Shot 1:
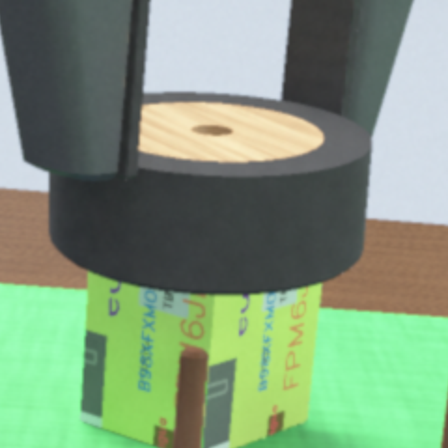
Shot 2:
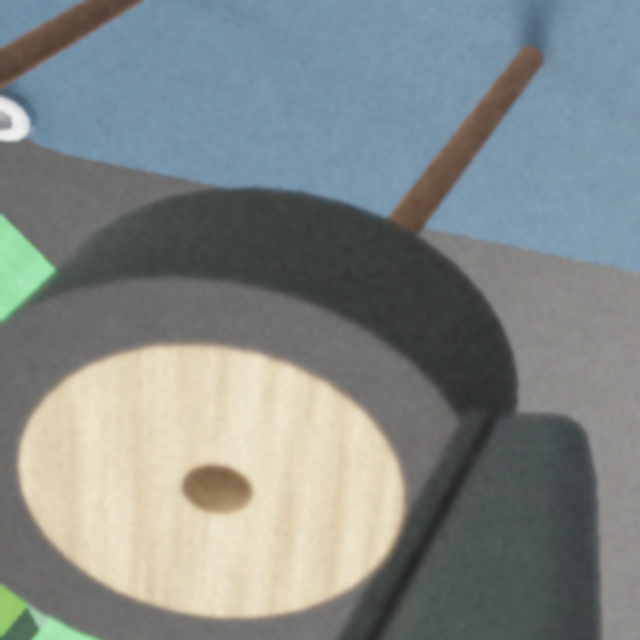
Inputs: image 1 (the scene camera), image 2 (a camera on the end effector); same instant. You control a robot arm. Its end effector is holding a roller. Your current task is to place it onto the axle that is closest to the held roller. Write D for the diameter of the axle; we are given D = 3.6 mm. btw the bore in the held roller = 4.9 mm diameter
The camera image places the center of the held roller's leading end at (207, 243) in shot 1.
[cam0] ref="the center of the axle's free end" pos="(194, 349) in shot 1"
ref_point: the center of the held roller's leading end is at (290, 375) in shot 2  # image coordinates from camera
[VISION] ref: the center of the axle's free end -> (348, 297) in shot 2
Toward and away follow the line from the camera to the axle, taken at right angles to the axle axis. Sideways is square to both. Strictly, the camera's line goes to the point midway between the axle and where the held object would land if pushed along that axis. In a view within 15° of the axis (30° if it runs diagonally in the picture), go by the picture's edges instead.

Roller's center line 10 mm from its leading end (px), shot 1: (210, 161)
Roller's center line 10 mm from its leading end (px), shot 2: (239, 455)
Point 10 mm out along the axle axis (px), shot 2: (297, 364)
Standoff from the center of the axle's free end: 14 mm
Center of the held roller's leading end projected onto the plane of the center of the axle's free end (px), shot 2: (363, 279)
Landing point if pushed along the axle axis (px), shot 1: (198, 355)
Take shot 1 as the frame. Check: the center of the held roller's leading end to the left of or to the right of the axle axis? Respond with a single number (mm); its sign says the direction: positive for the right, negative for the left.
0
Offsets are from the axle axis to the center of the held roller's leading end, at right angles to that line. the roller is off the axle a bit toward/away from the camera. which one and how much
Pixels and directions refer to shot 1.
toward, 3 mm
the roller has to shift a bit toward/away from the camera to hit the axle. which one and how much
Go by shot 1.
away, 3 mm
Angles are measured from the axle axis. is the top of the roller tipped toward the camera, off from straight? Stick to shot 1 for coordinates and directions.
yes
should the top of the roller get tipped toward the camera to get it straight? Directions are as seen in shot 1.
no
